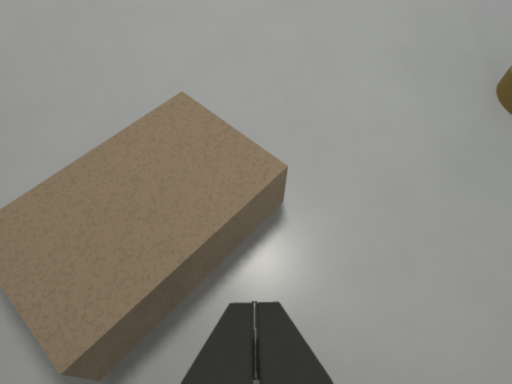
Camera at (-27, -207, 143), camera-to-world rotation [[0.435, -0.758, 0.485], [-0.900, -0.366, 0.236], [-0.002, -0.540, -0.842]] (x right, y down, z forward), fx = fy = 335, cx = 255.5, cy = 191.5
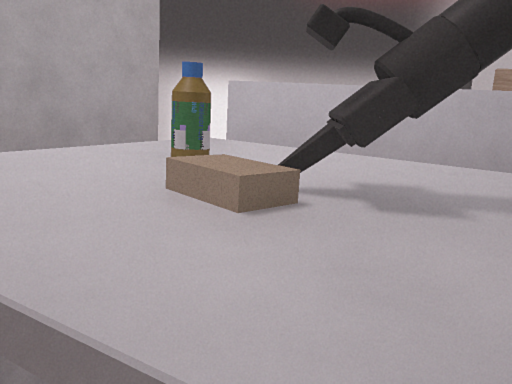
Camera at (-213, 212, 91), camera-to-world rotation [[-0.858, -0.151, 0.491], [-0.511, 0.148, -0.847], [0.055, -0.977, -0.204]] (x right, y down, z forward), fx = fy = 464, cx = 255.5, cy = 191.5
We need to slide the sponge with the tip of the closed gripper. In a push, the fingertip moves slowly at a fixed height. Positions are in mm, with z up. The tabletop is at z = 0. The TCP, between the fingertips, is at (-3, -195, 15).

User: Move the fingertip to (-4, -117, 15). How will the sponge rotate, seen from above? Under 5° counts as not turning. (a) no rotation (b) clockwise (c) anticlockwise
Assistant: b

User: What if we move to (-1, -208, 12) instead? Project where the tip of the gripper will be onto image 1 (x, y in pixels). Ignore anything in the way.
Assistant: (288, 330)

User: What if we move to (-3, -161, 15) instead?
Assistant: (175, 279)
